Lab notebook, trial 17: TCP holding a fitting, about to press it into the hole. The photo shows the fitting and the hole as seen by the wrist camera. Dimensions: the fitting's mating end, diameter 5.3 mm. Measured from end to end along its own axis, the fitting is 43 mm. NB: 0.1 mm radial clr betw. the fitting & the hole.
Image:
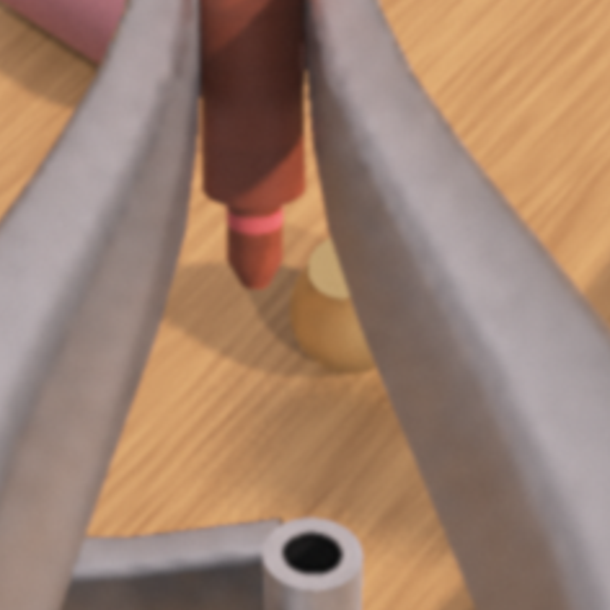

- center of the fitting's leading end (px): (255, 282)
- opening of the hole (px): (312, 553)
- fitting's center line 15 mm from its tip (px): (252, 134)
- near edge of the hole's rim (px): (313, 574)
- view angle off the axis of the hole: 48.4°
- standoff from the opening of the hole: 25.6 mm
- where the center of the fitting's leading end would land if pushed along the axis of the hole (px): (259, 505)
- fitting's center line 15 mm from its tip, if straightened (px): (252, 141)
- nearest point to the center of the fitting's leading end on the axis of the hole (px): (310, 323)

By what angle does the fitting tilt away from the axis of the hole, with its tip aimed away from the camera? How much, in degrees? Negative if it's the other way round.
-5.5

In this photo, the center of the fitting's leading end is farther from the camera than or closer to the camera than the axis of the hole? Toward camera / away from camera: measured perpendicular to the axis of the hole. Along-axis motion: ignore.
farther

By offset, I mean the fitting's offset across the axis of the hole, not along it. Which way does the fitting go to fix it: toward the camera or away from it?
Toward the camera, 6.5 mm.
